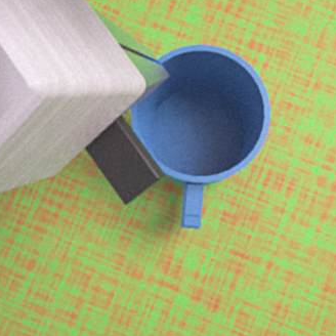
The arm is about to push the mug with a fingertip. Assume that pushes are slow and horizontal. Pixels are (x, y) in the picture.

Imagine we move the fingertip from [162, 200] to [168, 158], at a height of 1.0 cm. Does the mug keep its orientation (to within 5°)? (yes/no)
no
